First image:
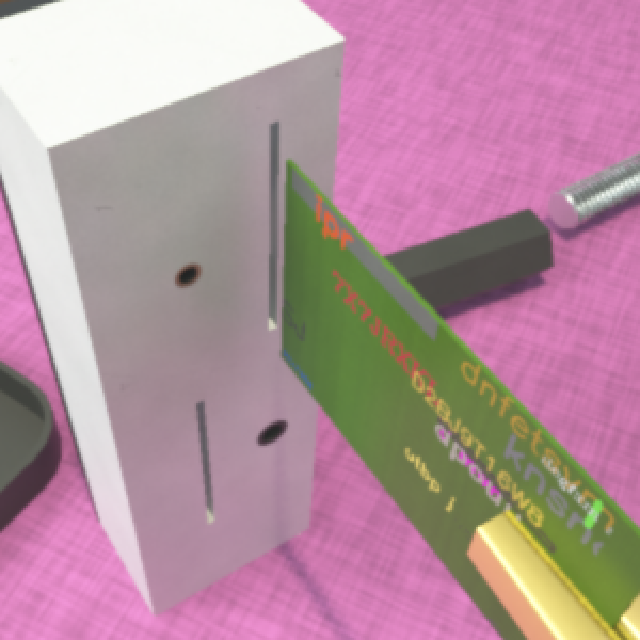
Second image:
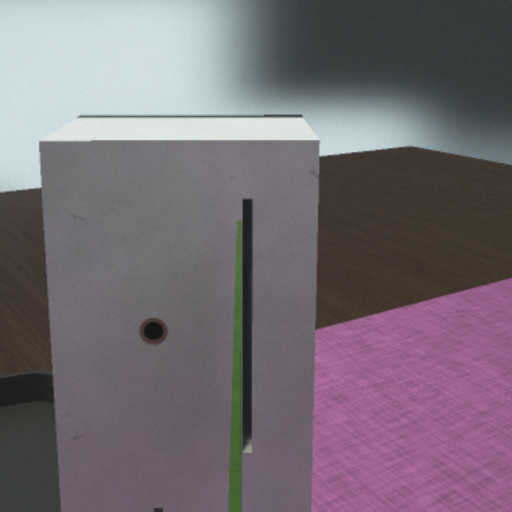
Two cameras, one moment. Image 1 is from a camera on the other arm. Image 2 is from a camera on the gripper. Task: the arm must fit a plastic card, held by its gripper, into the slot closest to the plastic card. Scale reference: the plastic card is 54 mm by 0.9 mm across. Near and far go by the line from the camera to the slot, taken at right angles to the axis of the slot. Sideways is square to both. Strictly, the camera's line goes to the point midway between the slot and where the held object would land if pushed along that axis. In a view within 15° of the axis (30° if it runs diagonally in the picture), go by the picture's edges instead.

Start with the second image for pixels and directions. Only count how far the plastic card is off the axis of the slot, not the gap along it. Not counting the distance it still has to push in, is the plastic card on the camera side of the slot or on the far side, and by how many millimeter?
On the far side, 1.9 mm.

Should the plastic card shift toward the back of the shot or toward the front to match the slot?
Toward the front

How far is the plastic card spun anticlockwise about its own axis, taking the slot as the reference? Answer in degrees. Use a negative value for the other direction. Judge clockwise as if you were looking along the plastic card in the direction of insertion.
0

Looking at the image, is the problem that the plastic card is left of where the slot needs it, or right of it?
It's left of it.

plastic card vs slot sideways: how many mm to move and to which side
1.7 mm, right
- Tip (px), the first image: (284,268)
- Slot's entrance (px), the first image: (273,237)
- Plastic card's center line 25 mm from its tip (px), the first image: (358,356)
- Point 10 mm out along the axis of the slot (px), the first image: (301,269)
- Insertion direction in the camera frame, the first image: [-0.54, -0.66, 0.53]
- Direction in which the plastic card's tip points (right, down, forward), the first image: [-0.53, -0.67, 0.53]
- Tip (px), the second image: (239,353)
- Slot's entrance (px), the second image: (247,330)
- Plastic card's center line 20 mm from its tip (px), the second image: (238,406)
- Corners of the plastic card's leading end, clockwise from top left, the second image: (236,226), (241,226), (241,470), (237,470)
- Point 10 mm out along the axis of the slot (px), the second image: (248,351)
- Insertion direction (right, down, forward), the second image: [-0.01, -0.21, 0.98]
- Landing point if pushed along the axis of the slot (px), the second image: (239,339)
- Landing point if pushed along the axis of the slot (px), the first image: (266,247)

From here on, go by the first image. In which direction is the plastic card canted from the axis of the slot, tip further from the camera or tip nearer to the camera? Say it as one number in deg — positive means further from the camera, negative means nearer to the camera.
0

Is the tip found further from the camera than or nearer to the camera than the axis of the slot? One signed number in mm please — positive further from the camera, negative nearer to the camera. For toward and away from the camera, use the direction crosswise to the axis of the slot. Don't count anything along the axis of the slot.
0.9
